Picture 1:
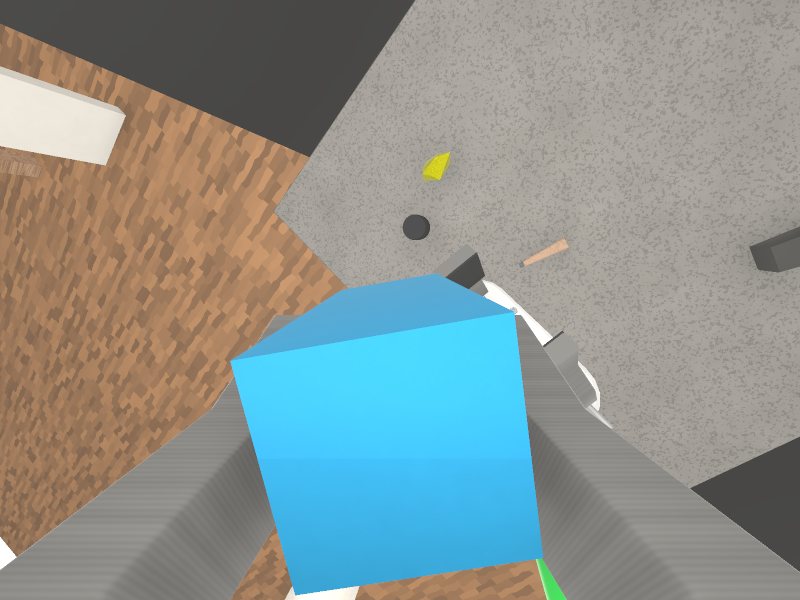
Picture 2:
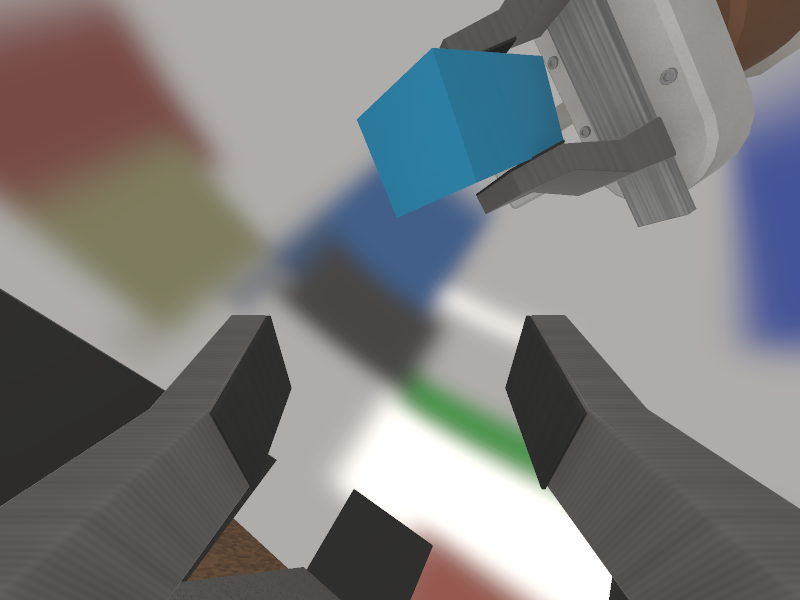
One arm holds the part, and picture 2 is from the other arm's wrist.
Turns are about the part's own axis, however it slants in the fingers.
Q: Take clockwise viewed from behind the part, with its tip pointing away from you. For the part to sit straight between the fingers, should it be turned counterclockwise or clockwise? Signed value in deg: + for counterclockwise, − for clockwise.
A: -10

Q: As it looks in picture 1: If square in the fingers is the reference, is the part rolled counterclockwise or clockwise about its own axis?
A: Counterclockwise

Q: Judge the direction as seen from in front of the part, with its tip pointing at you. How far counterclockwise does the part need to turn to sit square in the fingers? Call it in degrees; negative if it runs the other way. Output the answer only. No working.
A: 10
